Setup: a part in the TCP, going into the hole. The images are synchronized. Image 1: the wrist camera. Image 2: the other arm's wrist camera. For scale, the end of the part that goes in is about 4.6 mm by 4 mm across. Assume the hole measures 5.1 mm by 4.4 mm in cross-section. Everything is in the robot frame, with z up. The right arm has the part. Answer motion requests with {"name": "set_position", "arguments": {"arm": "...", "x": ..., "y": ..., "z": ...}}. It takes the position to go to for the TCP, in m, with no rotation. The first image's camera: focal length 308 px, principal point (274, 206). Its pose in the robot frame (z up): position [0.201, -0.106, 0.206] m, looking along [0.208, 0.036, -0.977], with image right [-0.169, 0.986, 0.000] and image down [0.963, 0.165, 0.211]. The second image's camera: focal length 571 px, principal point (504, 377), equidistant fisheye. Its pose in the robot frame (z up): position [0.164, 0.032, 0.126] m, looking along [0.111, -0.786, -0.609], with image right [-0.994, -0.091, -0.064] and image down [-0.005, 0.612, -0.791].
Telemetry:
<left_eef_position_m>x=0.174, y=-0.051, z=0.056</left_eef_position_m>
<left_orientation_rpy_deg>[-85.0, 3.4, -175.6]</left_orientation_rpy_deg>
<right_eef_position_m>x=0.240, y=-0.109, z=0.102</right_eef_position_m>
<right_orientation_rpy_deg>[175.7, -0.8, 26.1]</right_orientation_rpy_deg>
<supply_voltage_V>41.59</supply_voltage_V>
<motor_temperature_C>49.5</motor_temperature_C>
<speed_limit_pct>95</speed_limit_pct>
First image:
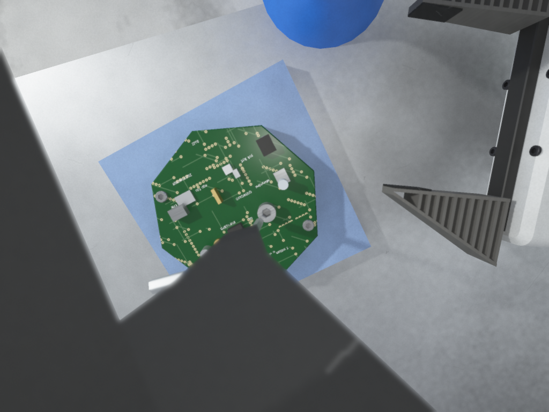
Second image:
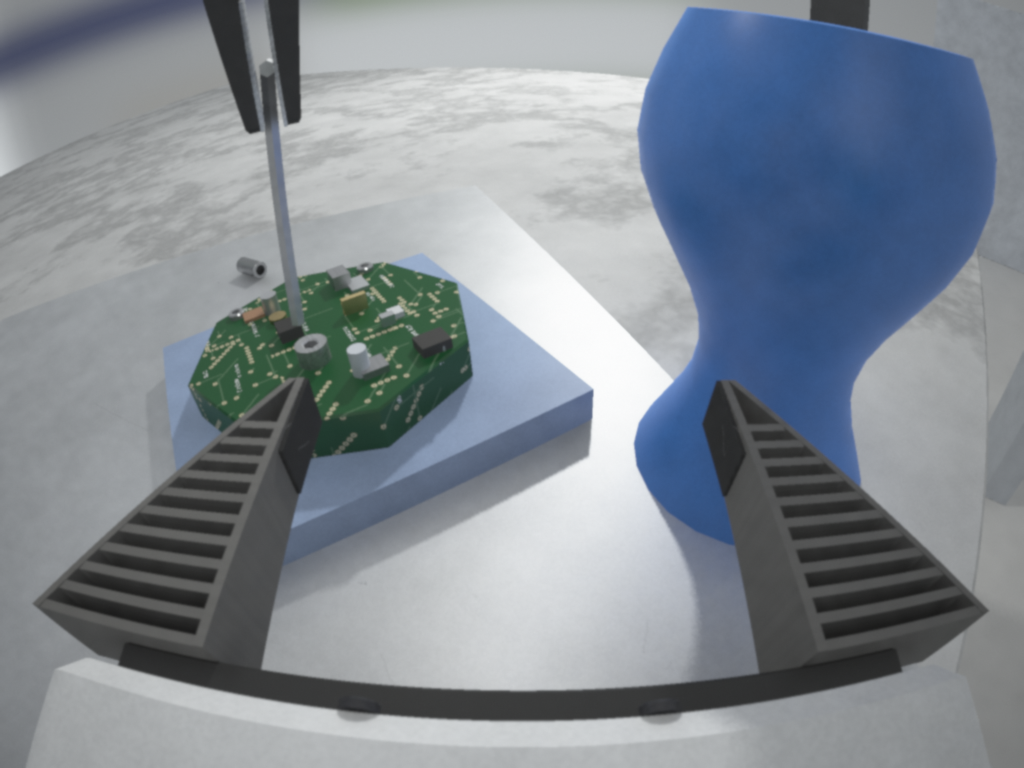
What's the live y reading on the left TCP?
-0.051
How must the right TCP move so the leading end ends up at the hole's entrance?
{"name": "set_position", "arguments": {"arm": "right", "x": 0.236, "y": -0.106, "z": 0.096}}
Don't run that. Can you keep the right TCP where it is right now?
{"name": "set_position", "arguments": {"arm": "right", "x": 0.240, "y": -0.109, "z": 0.102}}
